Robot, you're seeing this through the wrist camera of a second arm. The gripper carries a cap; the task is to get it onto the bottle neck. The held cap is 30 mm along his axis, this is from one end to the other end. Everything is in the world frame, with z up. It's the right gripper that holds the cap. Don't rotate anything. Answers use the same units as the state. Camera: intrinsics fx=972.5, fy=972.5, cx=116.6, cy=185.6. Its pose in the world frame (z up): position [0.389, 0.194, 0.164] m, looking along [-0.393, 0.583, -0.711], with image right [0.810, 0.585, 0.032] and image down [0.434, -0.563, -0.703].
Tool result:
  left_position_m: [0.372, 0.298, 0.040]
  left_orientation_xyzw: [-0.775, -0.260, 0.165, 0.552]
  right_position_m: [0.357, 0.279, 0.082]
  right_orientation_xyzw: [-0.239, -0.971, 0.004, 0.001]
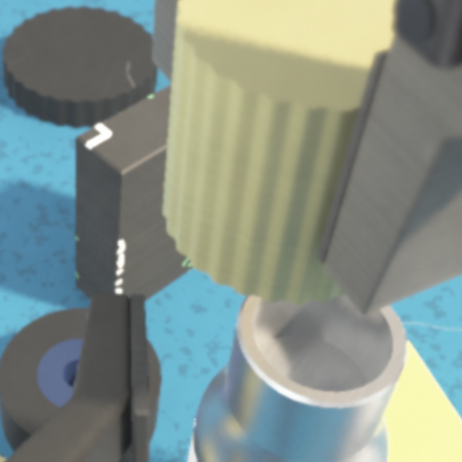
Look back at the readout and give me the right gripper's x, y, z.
[0.357, 0.279, 0.082]
